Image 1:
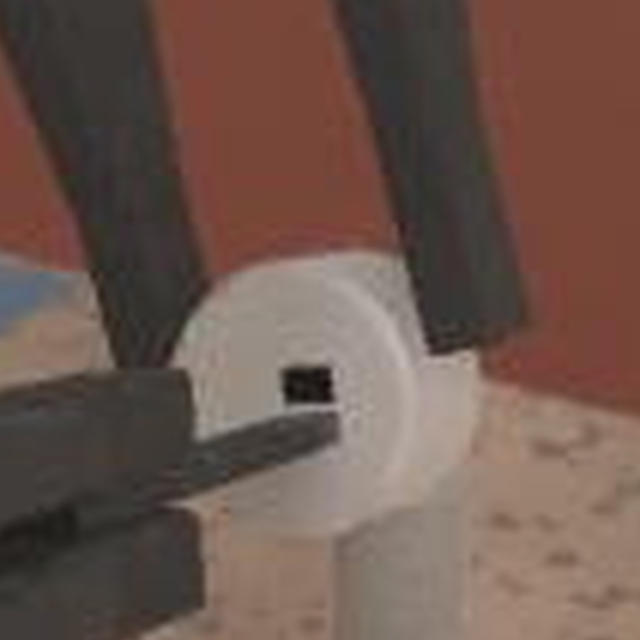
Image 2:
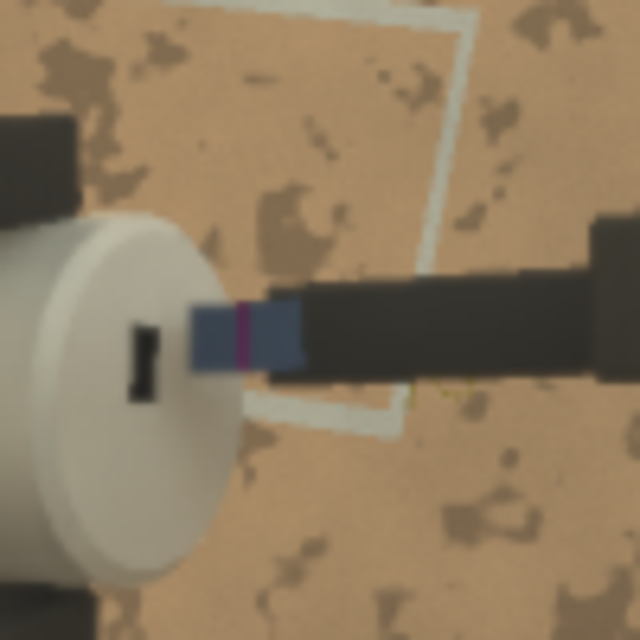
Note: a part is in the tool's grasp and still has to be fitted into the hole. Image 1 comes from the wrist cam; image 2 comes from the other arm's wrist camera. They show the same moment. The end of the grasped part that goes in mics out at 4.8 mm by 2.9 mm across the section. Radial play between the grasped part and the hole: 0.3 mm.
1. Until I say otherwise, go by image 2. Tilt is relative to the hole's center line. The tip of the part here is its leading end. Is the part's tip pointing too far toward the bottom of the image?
Yes

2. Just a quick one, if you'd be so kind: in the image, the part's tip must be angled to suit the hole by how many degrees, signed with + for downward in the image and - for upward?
-2.2°

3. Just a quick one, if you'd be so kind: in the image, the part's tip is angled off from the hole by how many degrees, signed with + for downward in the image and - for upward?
+2.2°

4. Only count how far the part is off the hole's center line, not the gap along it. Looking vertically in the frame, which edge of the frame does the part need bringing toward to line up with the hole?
The bottom edge

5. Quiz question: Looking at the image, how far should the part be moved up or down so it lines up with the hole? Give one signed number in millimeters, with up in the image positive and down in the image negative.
-1.6 mm

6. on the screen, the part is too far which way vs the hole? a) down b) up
b

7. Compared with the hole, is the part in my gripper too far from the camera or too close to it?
It's too far from the camera.

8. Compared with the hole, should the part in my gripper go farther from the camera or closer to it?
It should go closer to the camera.

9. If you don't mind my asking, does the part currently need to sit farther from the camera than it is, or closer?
closer
